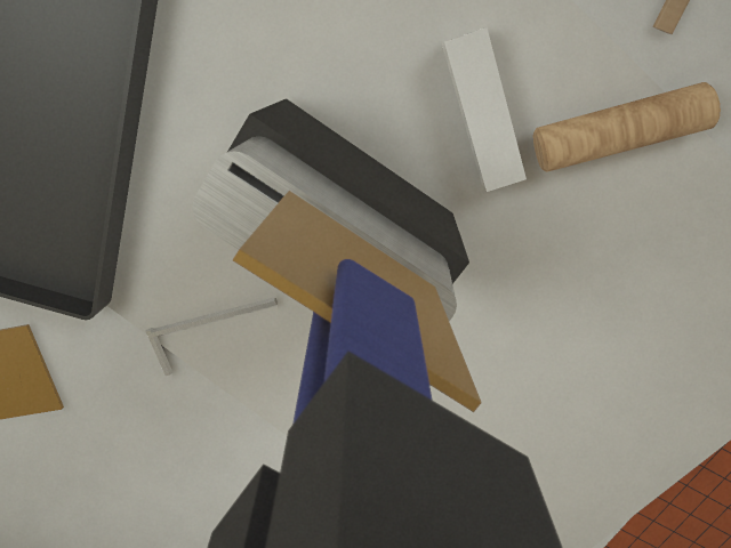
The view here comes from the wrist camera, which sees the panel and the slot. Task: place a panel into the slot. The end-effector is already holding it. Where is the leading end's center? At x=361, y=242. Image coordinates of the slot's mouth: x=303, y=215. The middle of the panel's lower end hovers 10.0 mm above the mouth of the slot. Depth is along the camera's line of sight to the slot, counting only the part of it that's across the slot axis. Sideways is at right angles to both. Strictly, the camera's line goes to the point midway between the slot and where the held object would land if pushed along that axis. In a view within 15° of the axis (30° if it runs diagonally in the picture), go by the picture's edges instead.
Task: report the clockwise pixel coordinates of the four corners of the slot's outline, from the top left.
x=232, y=162, x=376, y=257, x=371, y=264, x=228, y=170
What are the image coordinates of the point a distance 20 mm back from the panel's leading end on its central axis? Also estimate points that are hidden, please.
x=361, y=256
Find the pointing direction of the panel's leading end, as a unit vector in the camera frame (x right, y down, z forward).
[-0.01, -0.26, 0.96]
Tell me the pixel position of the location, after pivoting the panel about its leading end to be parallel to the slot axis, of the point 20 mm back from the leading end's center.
x=357, y=260
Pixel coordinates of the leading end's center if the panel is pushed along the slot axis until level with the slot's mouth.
x=362, y=234
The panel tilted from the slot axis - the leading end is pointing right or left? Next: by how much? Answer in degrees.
1° left
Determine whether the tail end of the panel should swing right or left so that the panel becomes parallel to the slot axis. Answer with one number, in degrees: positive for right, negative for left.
-1
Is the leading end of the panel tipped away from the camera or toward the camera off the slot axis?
Away
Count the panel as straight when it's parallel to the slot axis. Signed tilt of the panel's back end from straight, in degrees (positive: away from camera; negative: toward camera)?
-5°
